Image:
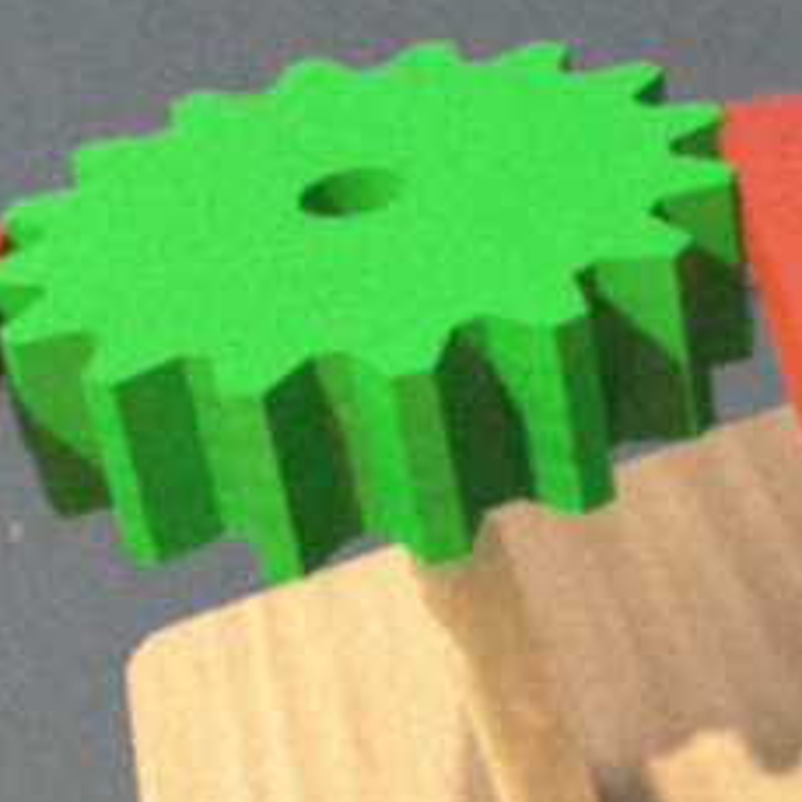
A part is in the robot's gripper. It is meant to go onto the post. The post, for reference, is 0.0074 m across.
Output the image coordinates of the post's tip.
(453, 544)
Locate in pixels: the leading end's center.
(384, 359)
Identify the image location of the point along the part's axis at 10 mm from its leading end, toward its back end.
(360, 237)
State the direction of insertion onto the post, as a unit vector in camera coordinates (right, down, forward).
[0.30, 0.82, 0.49]
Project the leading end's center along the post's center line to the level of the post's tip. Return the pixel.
(454, 545)
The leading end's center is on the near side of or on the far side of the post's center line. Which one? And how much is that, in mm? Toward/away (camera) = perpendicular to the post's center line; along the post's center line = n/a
0 mm
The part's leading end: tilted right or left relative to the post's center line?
left
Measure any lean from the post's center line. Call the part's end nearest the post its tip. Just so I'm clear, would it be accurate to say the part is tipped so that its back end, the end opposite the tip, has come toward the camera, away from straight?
No
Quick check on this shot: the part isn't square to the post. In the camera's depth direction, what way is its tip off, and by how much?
Toward the camera, 5°
